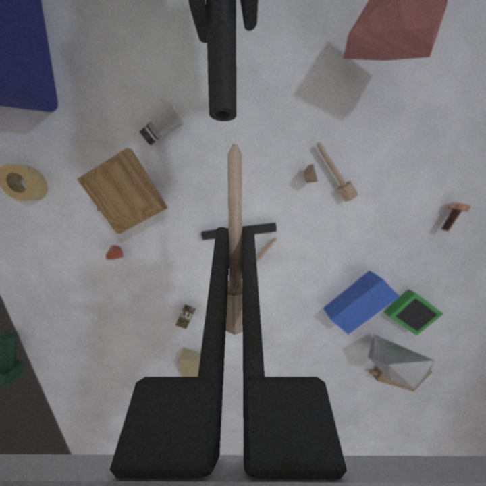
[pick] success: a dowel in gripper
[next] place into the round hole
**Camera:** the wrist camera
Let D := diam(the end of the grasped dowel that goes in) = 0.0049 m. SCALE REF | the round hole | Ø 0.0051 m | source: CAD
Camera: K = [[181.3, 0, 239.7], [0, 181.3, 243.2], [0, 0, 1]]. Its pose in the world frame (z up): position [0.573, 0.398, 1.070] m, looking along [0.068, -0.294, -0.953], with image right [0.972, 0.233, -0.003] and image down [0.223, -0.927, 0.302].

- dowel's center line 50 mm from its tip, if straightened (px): (235, 285)
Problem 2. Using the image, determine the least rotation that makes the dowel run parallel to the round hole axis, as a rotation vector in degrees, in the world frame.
[0, 0, 0]
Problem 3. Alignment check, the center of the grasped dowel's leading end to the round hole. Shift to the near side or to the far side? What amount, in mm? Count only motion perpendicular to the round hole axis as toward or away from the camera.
far side, 5 mm
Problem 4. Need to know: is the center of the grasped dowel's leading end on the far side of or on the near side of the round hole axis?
near side
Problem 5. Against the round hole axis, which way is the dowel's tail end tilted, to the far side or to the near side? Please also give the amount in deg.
0.0 degrees
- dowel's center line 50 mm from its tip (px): (235, 285)
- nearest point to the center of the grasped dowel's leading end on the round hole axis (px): (223, 149)
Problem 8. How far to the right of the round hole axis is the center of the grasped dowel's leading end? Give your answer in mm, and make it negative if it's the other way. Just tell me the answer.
4
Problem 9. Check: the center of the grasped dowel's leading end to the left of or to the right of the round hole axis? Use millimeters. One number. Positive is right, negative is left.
4
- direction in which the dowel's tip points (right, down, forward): [0.00, -0.98, -0.18]
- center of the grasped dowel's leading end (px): (234, 144)
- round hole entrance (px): (222, 115)
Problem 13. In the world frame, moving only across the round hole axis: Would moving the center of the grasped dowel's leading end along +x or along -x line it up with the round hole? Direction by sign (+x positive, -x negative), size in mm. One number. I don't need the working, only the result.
-4
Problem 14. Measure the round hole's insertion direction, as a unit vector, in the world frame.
[-0.23, 0.97, -0.12]
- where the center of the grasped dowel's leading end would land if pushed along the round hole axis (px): (234, 107)
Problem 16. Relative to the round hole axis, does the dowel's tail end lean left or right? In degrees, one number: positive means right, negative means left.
0.0
